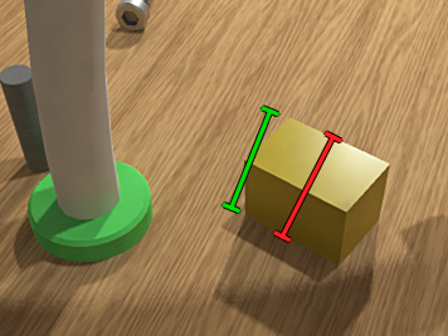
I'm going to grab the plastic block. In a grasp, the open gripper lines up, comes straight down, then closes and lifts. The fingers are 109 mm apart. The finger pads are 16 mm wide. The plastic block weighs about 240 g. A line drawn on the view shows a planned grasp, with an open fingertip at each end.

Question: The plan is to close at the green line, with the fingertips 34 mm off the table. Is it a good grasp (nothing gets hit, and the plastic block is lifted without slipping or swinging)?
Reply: No
